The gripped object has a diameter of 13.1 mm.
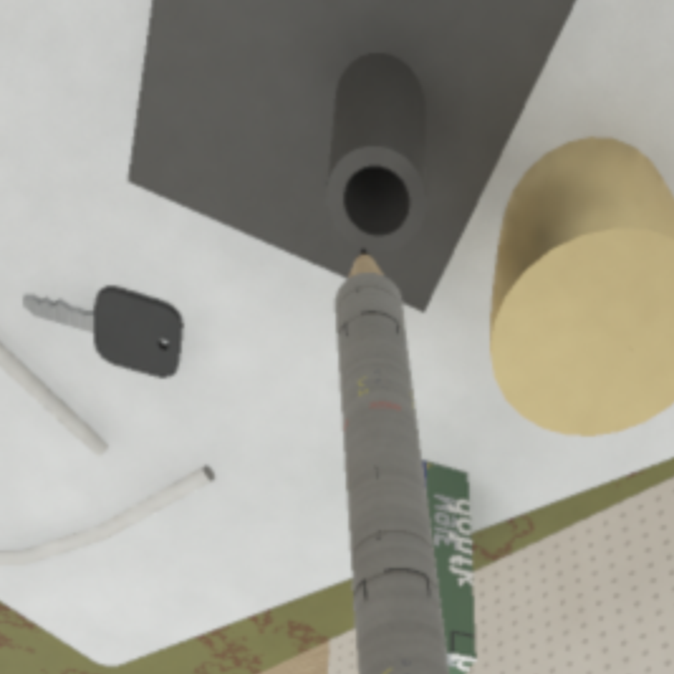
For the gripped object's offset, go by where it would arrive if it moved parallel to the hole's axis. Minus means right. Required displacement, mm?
-2.4 mm
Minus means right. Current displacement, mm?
2.4 mm
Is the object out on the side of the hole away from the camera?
No
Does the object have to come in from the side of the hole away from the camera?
No
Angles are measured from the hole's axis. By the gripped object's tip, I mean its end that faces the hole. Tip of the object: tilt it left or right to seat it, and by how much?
Right by 5°
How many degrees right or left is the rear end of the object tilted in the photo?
5° right.
